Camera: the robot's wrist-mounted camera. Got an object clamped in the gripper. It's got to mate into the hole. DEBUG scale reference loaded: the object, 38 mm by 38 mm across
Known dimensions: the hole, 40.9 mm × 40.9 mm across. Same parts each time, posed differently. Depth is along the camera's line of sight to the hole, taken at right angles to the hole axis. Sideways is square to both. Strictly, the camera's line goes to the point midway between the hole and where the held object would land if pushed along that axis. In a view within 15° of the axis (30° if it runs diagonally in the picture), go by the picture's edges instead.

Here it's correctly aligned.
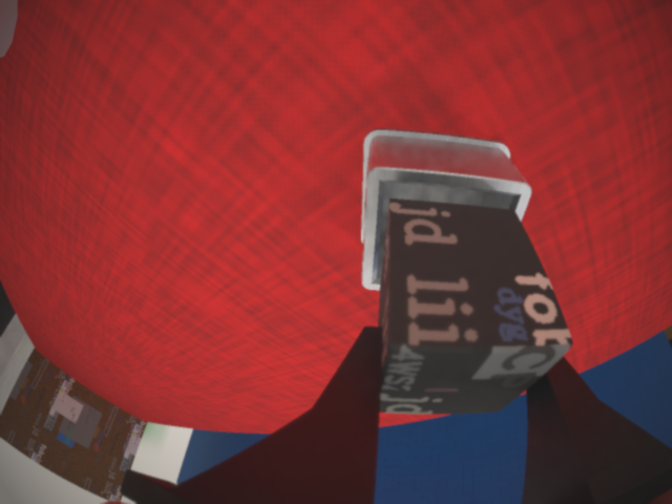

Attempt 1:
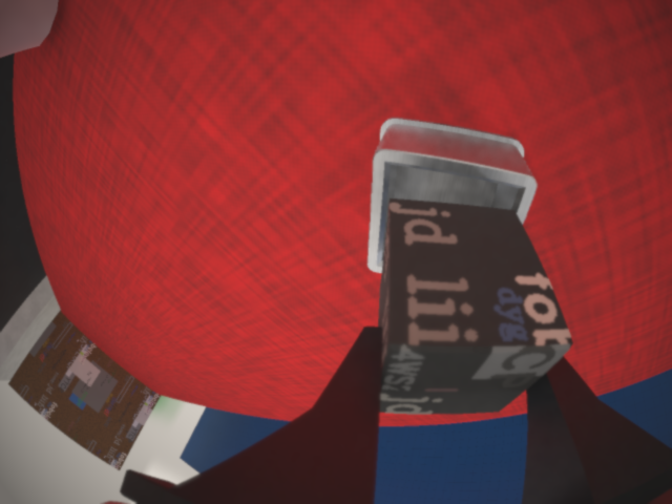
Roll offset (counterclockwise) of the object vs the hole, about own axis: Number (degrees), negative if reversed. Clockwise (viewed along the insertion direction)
0
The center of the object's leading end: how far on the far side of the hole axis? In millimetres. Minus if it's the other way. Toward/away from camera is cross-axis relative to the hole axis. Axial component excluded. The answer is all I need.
2.6
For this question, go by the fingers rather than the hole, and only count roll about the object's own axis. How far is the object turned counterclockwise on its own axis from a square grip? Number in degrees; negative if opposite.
0
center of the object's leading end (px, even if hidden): [442, 251]
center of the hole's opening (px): [444, 231]
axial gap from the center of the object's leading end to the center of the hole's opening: 7.4 mm
